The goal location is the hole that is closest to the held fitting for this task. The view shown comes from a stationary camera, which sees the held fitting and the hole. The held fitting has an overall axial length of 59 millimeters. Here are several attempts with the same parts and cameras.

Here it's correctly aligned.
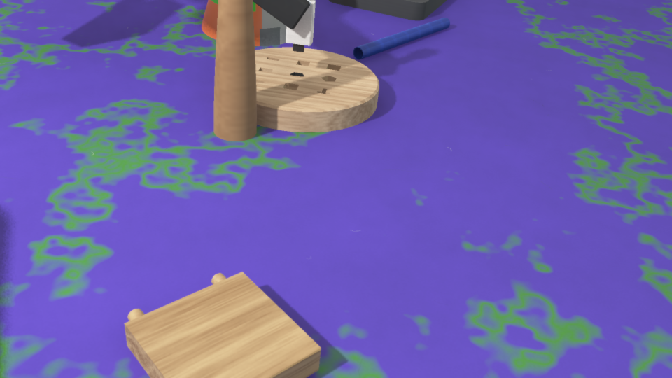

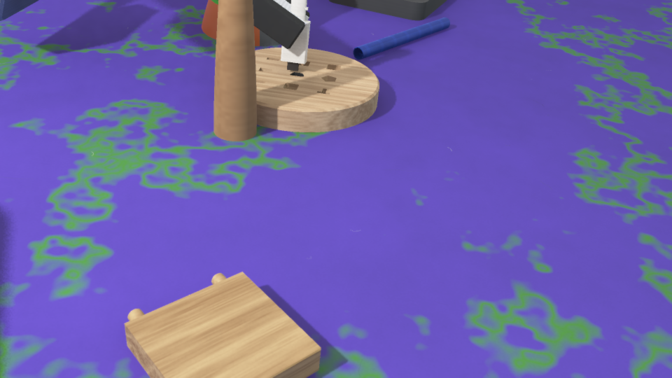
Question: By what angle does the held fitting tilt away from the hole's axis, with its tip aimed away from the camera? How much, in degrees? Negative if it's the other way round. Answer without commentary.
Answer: -9
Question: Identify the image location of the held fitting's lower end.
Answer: (292, 69)

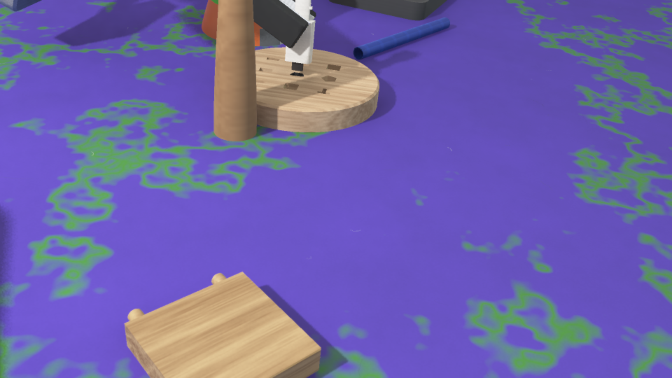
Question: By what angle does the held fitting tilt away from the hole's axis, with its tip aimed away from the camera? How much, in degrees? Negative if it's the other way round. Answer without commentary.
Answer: -9
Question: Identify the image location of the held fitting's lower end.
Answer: (297, 70)

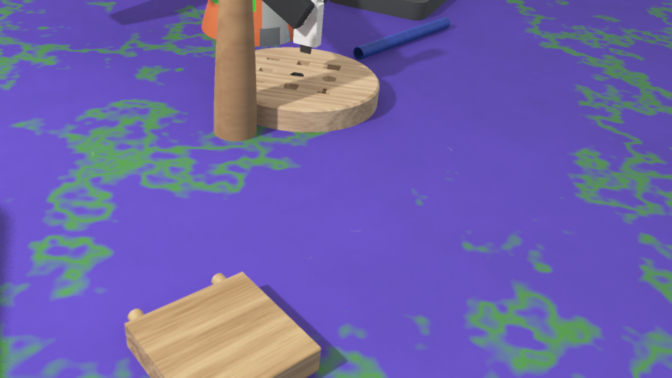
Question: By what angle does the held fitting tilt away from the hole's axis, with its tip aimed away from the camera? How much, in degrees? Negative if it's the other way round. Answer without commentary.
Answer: -1
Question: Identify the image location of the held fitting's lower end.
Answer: (306, 52)

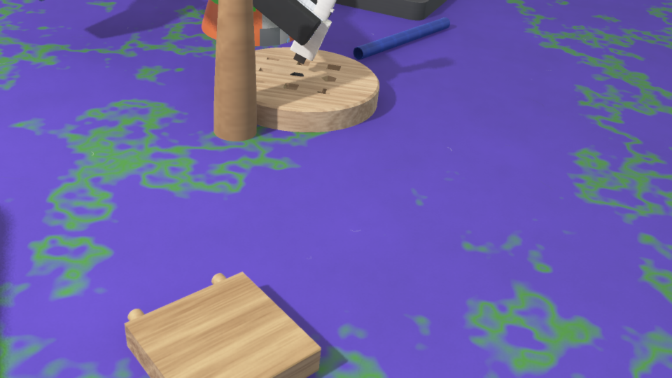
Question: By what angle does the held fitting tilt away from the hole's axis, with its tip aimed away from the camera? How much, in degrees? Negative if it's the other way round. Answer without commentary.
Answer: 5
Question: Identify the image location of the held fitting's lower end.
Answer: (299, 60)

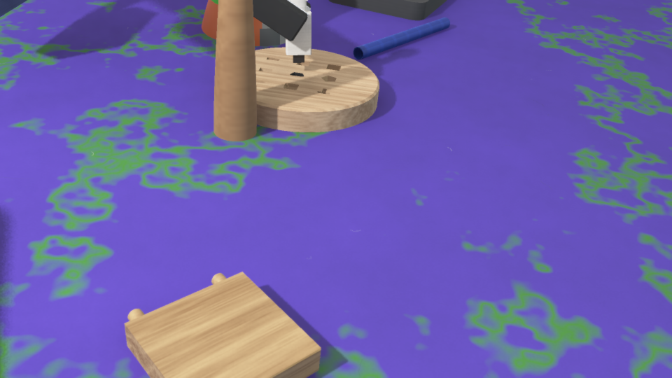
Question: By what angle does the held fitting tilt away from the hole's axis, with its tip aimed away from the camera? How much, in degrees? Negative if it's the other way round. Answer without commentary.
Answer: -5
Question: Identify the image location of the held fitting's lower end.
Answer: (298, 61)

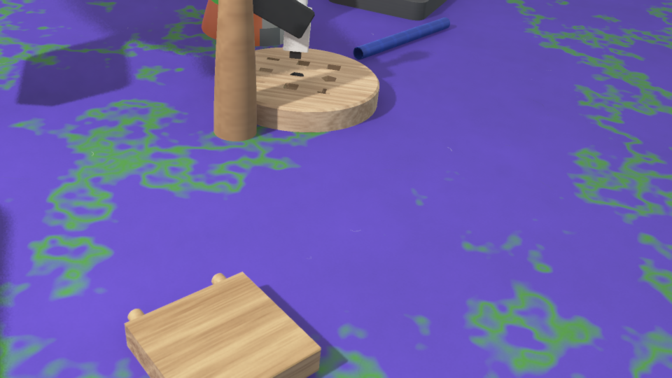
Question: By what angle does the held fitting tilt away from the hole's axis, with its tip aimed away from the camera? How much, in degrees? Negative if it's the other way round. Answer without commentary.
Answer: 1
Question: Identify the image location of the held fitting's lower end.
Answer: (295, 57)

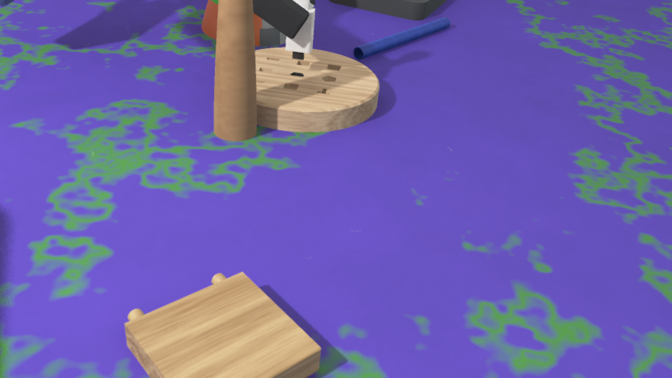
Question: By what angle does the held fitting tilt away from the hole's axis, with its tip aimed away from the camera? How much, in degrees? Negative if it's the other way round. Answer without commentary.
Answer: 0
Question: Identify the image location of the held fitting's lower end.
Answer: (298, 58)
